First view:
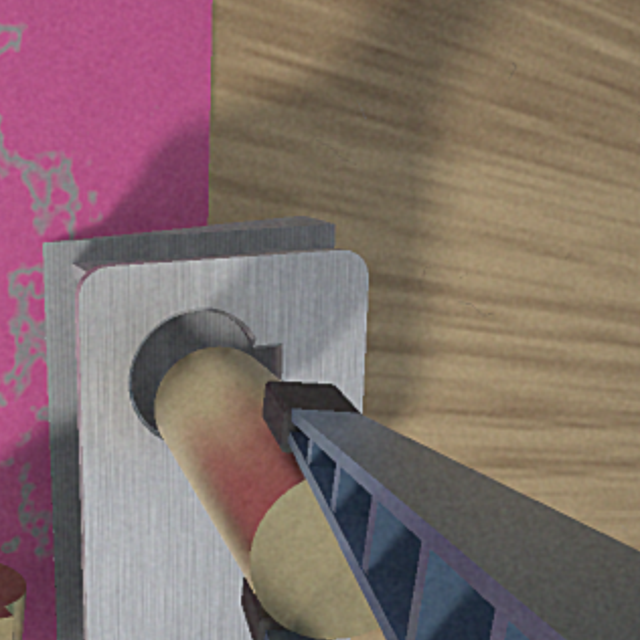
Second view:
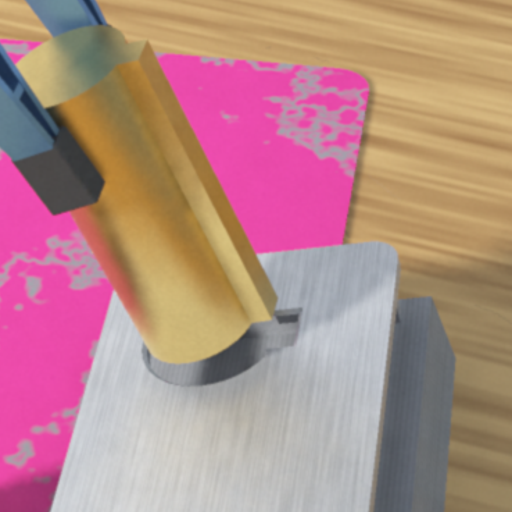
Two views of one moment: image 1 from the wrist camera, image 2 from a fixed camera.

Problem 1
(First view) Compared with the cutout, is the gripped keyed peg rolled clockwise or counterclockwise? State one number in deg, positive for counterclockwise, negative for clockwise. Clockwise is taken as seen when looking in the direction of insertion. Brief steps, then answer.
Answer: Across its tip, its midline runs from (144, 404) to (284, 407)
Matched to the cutout, that would run from (144, 409) to (285, 401)
So it's rolled about 5° clockwise
Answer: -5
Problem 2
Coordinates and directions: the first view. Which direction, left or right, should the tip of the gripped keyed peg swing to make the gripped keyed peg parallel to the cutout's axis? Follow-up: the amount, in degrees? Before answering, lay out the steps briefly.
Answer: Tip at (215, 405)
50 mm back along its center line: (300, 507)
If it were straight, that would be at (341, 502)
The difference has a component of 39.7 px left
At about 6.07 px/mm, that's 39.7 / 6.07 = 6.5 mm
Its tail end leans asin(6.5 / 50) = 7° that way, so its tip points right
Answer: Left, 7°
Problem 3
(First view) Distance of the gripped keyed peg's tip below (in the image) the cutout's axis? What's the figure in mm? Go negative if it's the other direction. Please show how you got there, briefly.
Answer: Tip at (215, 405), cutout at (197, 377)
Gap along the axis ≈ 7.9 mm
Pushed straight in, it lands at (200, 395)
Its miss has a component of 17.3 px down in the image
Scale that way ≈ 4.49 px/mm
Offset = 17.3 / 4.49 = 3.9 mm
Answer: 3.9
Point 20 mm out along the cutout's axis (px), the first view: (235, 405)
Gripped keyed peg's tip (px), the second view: (201, 319)
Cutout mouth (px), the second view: (211, 335)
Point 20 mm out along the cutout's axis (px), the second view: (185, 264)
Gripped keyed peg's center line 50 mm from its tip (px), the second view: (99, 132)
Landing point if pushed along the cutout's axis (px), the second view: (211, 347)
